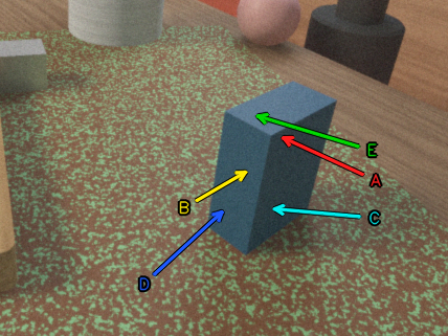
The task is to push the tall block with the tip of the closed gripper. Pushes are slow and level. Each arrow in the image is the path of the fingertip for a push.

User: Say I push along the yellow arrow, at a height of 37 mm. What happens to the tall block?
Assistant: It slides along with almost no turn.
